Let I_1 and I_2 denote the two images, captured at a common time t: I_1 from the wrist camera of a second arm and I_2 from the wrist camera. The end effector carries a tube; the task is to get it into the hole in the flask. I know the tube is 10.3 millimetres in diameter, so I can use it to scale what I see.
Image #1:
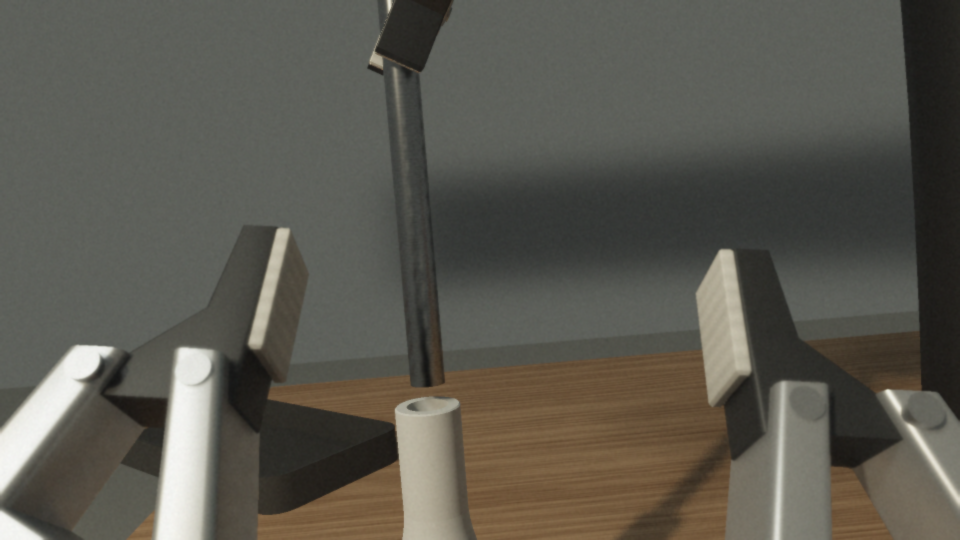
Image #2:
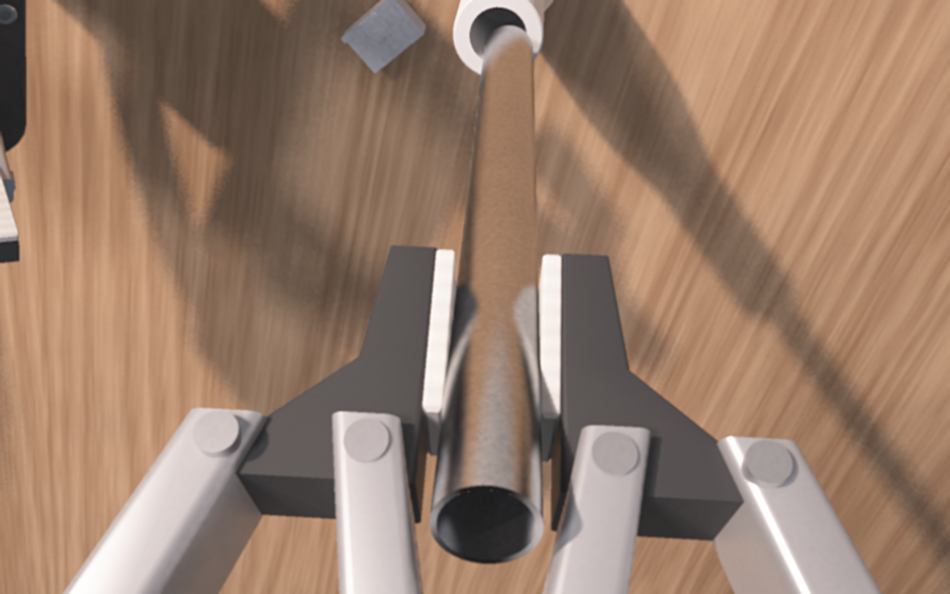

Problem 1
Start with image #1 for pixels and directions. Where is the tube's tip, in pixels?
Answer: (427, 383)
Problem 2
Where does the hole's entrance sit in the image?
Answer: (427, 405)
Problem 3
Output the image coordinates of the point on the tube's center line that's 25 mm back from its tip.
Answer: (420, 299)
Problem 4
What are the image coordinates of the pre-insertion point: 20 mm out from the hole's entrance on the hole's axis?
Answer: (422, 337)
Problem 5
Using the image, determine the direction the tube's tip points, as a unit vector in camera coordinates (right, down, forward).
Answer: [0.08, 0.99, 0.07]
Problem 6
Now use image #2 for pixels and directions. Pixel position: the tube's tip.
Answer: (508, 50)
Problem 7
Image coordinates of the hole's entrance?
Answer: (498, 35)
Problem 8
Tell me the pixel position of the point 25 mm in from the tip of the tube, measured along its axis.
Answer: (506, 95)
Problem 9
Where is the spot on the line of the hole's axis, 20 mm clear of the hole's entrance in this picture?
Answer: (493, 68)
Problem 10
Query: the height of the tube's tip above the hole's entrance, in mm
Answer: 6 mm
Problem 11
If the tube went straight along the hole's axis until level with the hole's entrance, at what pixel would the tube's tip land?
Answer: (509, 41)
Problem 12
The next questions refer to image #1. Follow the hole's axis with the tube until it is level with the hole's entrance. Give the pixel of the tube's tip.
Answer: (429, 402)
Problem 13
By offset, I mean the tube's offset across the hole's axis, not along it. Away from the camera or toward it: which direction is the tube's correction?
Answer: Toward the camera.
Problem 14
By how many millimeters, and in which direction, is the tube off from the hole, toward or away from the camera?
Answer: 3 mm away from the camera
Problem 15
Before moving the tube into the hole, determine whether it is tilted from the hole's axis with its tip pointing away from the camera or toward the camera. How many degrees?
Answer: Toward, 1°
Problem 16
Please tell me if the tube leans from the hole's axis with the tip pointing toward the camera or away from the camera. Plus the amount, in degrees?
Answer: Toward, 1°
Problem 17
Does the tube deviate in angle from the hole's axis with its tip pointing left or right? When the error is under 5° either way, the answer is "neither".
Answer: neither
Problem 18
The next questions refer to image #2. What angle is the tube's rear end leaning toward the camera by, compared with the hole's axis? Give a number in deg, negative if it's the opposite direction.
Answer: 0
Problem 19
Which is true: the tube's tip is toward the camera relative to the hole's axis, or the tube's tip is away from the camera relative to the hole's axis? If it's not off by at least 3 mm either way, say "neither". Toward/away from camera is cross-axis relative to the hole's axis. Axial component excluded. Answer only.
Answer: neither
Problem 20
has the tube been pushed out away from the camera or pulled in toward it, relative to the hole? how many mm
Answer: pushed out away from the camera, 1 mm
